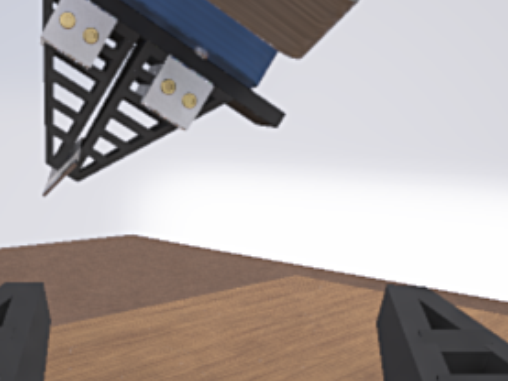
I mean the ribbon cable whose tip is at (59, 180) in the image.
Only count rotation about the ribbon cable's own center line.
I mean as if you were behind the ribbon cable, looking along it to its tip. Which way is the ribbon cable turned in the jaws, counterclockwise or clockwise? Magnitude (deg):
Counterclockwise, 12°
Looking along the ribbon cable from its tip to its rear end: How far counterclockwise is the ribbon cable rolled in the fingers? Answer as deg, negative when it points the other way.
-12
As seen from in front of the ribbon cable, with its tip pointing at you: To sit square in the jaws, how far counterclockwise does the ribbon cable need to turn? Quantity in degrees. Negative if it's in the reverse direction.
12
